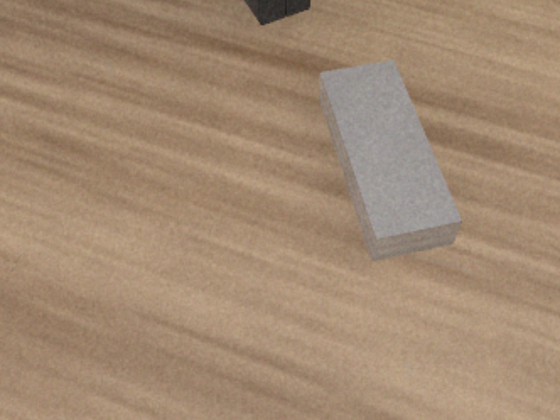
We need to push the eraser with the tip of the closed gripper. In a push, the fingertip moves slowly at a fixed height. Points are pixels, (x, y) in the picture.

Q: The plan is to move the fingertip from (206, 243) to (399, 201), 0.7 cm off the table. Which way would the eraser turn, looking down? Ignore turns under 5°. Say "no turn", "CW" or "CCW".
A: CCW
